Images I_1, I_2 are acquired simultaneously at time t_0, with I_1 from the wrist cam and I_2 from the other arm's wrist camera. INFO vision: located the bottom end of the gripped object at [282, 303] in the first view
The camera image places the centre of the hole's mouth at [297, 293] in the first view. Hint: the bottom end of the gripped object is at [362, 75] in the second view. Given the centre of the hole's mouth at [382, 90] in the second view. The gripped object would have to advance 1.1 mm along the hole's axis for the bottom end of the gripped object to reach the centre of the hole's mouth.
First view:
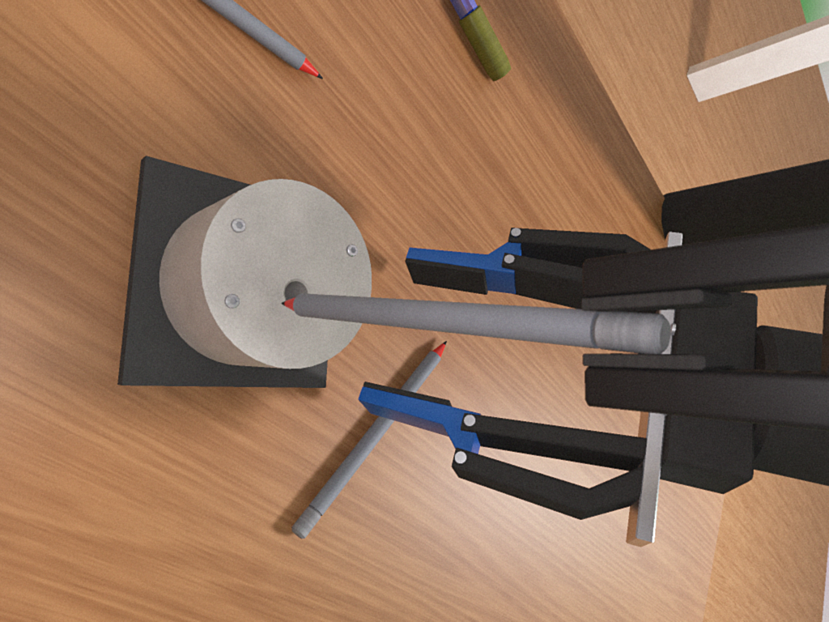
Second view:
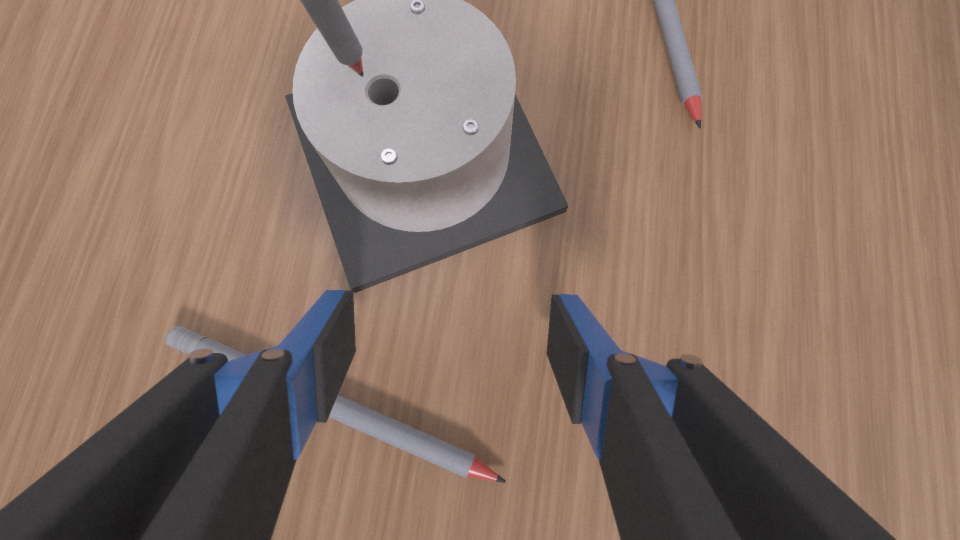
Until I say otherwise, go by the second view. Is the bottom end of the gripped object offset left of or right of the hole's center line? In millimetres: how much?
4.3 mm left

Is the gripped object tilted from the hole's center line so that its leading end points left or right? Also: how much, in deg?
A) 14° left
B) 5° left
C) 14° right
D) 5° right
D

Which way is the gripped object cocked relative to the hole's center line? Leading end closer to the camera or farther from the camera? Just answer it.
Farther

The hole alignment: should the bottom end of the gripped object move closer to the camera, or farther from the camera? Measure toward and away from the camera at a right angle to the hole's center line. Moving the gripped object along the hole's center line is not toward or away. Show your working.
The second view: leading end at [362, 75], hole at [382, 90]
The first view: leading end at [282, 303], hole at [297, 293]
Let g be the gap along the axis, d the offset away from the second view's camera, and s the offset to the right in the second view
s ≈ -4.3 mm
In the second view it looks 5.5 mm out along the axis: 0.59 g + 0.81 d + 0.02 s = 5.5
In the first view it looks -5.6 mm out along the axis: 0.5 g - 0.83 d + 0.24 s = -5.6
Solving: g = 1.0 mm, d = 6.1 mm
Answer: Closer
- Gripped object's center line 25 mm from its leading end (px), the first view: [326, 307]
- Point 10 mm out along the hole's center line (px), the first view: [312, 291]
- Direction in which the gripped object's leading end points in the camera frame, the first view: [-0.72, -0.06, 0.69]
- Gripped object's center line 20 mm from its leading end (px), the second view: [339, 34]
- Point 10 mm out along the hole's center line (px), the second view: [375, 68]
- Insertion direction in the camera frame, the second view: [0.01, 0.26, 0.97]
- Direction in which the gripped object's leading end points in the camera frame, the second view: [0.07, 0.14, 0.99]
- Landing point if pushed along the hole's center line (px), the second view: [363, 77]
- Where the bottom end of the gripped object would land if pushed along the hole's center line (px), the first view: [280, 303]
